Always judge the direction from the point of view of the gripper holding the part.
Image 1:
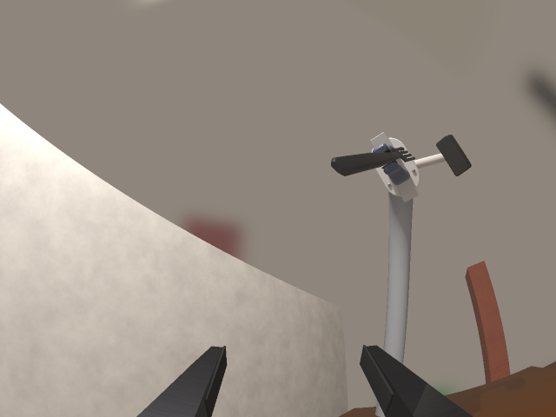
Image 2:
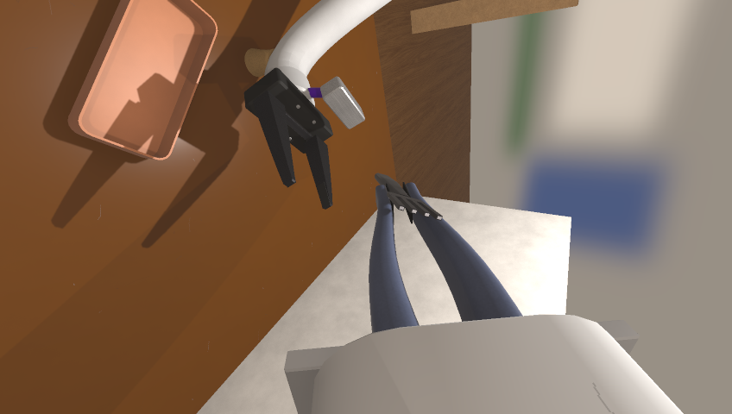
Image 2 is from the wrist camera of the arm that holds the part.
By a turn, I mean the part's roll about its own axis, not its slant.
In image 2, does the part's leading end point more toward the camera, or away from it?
away
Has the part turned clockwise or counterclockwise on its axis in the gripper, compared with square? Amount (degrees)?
19° clockwise
